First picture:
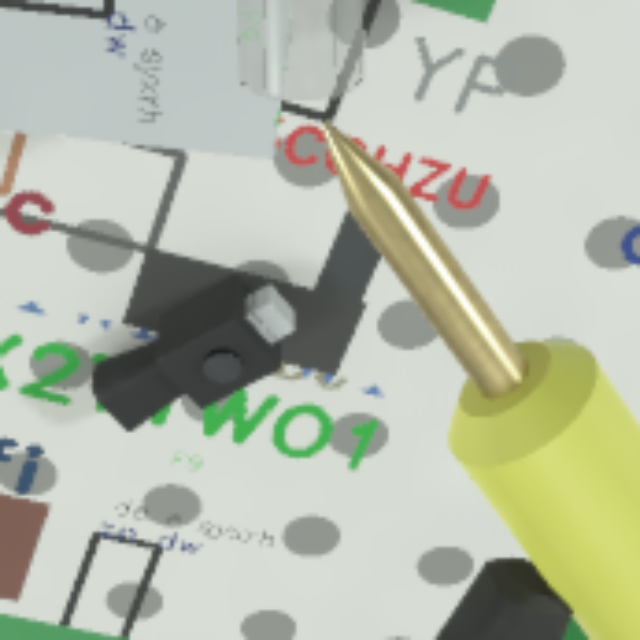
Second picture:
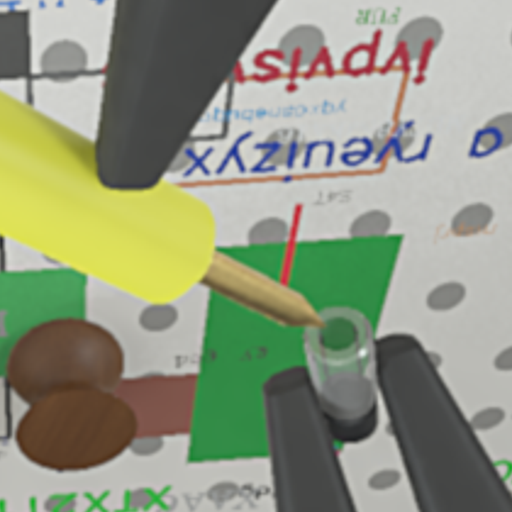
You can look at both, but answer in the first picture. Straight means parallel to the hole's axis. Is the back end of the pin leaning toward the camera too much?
No

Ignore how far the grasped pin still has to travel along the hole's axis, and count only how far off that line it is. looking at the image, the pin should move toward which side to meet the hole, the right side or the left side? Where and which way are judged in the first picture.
the left side

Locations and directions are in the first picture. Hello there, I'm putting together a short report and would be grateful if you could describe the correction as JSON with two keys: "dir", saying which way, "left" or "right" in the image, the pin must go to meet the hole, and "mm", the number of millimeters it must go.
{"dir": "left", "mm": 1.2}

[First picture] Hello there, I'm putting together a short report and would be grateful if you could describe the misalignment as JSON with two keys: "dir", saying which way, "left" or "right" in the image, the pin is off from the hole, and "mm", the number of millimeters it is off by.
{"dir": "right", "mm": 1.2}

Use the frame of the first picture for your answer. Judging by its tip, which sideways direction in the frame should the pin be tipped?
Right

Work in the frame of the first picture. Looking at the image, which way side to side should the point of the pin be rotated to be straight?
Right
